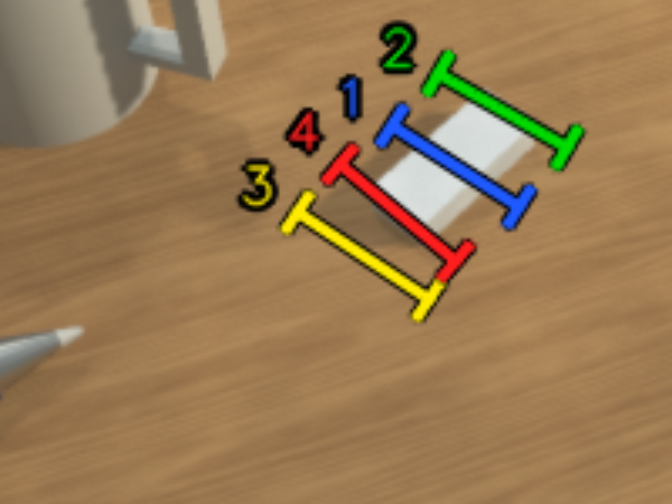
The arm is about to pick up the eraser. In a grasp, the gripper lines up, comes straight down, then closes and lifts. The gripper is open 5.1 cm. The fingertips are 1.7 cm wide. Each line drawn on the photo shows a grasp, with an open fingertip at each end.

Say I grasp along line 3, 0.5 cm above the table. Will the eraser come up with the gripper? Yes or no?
No
